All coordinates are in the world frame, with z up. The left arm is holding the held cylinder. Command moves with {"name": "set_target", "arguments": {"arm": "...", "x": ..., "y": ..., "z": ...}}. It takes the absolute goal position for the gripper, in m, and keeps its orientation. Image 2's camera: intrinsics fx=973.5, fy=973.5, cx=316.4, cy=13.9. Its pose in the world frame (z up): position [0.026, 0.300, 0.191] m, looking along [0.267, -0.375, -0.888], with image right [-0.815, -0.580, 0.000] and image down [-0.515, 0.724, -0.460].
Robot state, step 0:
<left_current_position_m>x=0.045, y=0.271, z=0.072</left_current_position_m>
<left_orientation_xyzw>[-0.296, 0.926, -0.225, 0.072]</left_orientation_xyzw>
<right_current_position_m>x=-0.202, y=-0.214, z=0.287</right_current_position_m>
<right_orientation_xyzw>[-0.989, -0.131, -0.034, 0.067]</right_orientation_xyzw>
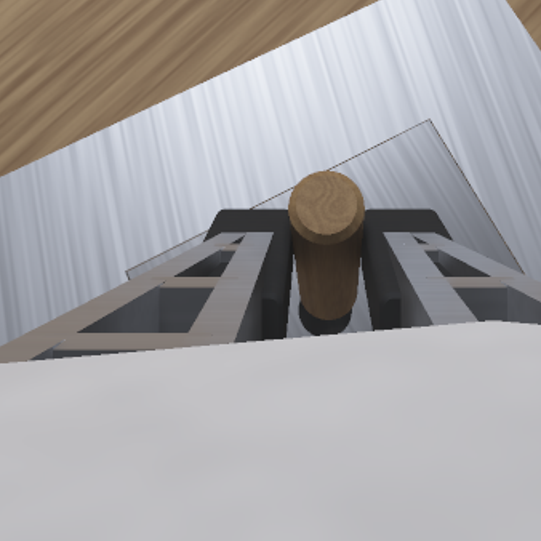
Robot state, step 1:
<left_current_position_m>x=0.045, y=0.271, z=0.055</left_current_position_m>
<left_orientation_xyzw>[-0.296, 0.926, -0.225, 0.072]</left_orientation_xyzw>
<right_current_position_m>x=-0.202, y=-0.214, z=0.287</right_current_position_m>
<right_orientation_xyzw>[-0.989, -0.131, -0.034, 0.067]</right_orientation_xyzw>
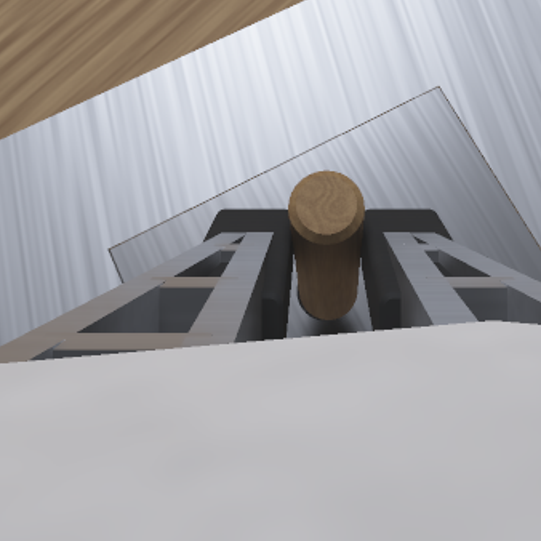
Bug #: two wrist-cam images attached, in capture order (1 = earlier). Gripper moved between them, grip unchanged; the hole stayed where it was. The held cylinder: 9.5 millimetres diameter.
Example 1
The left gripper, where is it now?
x=0.045, y=0.271, z=0.055
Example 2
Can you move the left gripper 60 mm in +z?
{"name": "set_target", "arguments": {"arm": "left", "x": 0.045, "y": 0.271, "z": 0.115}}
